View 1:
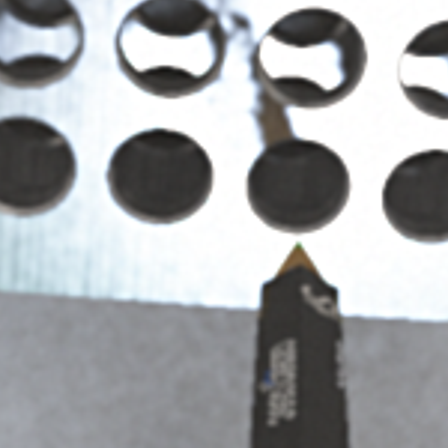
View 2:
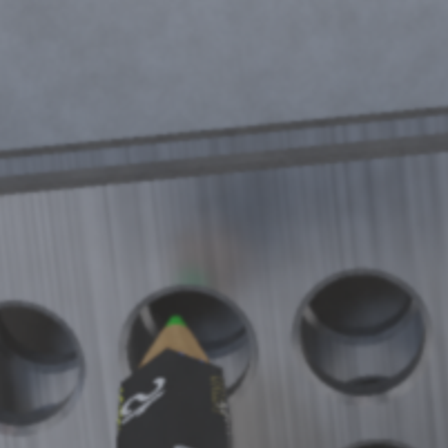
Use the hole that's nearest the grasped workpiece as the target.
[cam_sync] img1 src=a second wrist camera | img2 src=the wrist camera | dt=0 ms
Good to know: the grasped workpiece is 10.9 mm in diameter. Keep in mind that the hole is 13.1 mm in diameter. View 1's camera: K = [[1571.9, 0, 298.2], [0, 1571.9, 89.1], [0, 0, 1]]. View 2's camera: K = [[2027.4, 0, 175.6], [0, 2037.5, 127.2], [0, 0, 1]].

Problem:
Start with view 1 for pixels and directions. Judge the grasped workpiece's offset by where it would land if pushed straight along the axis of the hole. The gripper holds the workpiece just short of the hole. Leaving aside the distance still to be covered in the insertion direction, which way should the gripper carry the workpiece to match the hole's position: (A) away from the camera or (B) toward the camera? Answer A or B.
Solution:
B
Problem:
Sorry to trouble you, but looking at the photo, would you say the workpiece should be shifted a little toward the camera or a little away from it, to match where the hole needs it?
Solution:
toward
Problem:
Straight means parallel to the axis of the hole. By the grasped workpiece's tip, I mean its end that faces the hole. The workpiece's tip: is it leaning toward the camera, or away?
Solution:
away
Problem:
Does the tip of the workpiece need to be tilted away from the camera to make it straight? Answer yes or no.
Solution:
no
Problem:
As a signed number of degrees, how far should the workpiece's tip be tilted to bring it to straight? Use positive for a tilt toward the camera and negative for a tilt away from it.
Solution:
+7°
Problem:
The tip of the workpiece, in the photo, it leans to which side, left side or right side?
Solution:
right
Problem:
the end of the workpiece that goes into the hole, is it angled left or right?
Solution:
right
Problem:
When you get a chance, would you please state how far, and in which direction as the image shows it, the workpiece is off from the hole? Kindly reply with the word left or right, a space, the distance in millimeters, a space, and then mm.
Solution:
left 0.9 mm
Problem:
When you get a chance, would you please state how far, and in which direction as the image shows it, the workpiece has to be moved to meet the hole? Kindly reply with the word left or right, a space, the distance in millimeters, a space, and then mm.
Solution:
right 0.9 mm
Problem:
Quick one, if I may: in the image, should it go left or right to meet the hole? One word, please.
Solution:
right
